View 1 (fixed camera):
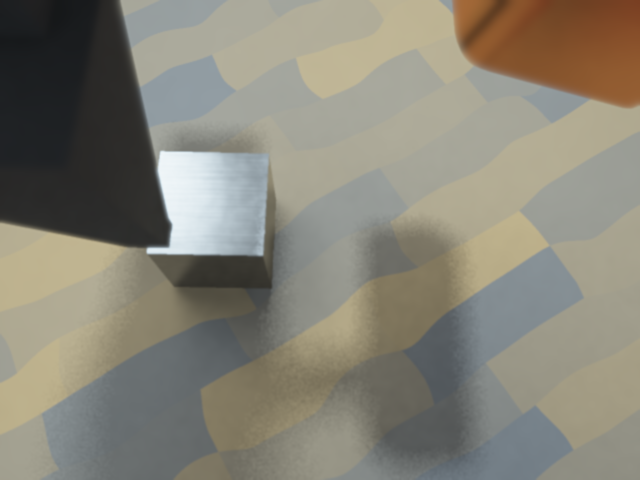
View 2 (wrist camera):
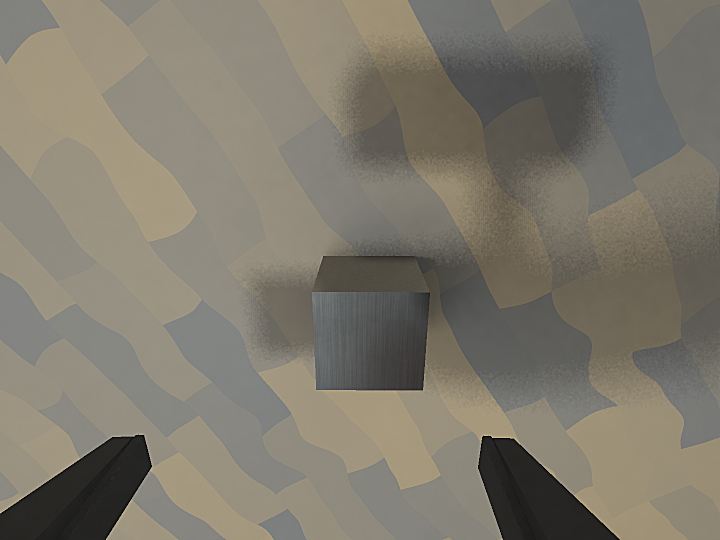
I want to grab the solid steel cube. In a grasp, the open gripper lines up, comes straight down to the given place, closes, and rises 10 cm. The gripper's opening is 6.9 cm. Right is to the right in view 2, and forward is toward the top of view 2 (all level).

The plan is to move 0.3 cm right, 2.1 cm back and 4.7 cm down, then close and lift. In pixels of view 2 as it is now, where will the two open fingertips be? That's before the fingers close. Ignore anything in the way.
[241, 390] and [439, 390]

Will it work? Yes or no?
No

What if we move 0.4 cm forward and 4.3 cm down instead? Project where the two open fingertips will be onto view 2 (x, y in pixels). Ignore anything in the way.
[220, 329] and [440, 330]

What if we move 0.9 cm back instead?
[157, 480] and [475, 481]

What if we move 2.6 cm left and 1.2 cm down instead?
[68, 409] and [355, 410]

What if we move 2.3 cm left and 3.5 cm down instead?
[134, 355] and [365, 355]
